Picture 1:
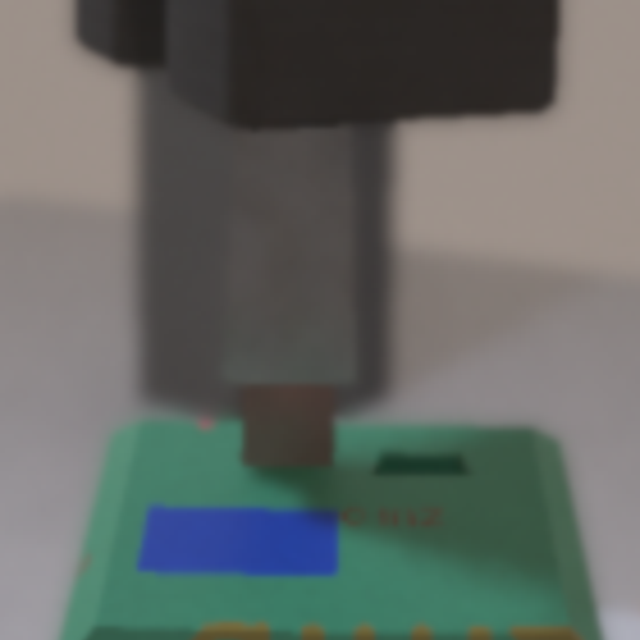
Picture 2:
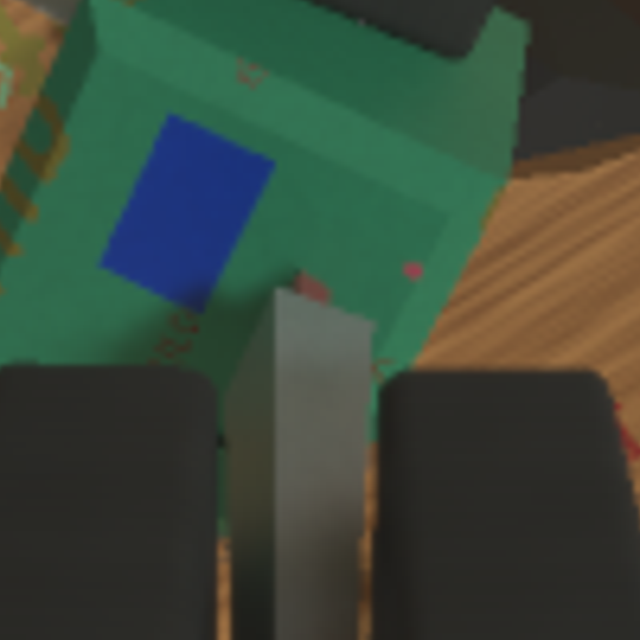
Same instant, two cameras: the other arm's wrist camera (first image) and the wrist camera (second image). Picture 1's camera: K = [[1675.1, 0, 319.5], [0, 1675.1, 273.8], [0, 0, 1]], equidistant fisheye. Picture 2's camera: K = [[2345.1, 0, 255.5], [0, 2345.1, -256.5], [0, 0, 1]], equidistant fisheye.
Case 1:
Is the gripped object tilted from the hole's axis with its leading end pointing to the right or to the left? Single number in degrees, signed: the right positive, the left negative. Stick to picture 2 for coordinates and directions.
-8
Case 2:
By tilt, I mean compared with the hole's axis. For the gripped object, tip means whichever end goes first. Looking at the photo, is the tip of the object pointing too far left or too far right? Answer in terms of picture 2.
It's pointing too far left.
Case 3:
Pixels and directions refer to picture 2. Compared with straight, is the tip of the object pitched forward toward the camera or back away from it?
The tip is pitched forward toward the camera.
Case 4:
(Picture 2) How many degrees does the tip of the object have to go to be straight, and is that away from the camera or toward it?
2°, away from the camera
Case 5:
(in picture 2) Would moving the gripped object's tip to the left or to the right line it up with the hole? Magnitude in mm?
Left, 0.6 mm
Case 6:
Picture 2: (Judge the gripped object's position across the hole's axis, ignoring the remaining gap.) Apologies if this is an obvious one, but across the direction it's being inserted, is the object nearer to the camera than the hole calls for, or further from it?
nearer
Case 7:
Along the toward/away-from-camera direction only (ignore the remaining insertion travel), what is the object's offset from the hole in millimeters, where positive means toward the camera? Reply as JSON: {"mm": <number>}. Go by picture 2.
{"mm": 6.9}
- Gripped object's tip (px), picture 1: (287, 459)
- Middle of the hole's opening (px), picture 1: (420, 463)
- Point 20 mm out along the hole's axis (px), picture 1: (434, 95)
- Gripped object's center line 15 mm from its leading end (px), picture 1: (292, 176)
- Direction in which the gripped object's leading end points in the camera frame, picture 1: [-0.02, 0.96, 0.27]
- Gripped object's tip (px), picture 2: (298, 312)
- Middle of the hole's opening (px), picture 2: (250, 419)
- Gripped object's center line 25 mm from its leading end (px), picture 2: (296, 586)
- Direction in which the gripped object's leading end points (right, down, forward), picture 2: [0.02, -0.23, 0.97]
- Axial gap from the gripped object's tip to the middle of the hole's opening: 0.3 mm
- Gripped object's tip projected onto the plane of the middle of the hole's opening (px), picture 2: (299, 309)
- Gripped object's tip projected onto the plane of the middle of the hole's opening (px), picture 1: (287, 464)
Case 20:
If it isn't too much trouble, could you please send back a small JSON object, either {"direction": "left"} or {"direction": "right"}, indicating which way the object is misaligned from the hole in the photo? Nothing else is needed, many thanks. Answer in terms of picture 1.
{"direction": "left"}
